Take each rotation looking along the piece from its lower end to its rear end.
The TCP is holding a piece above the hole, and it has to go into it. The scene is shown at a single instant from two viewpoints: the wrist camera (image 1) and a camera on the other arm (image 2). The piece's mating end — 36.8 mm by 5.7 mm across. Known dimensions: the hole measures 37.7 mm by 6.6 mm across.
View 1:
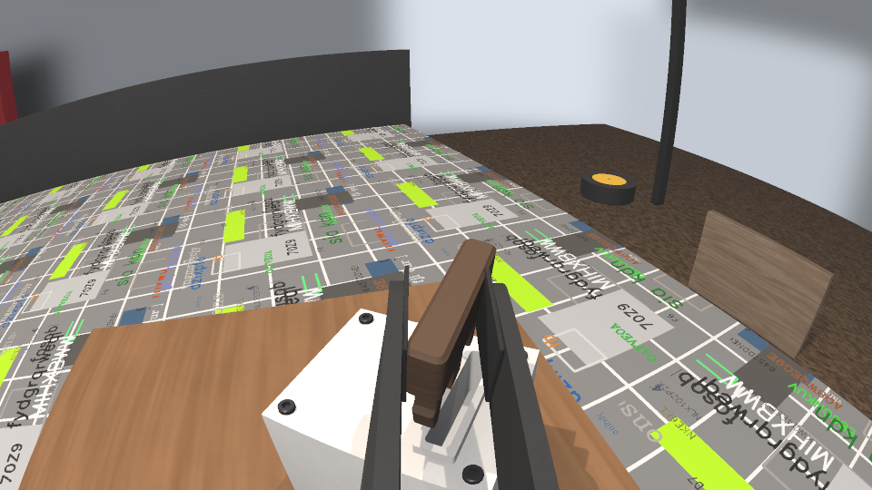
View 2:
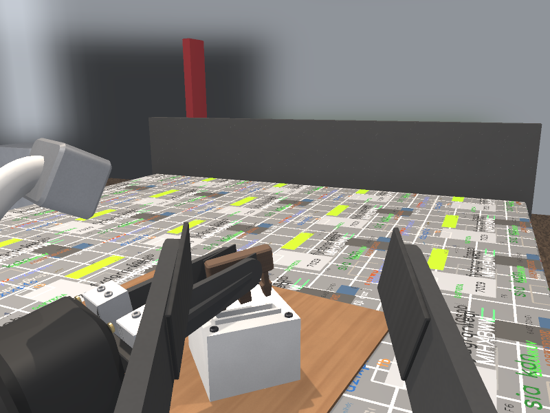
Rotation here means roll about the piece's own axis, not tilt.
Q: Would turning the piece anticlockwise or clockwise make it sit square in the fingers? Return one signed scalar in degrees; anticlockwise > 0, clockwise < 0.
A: -23
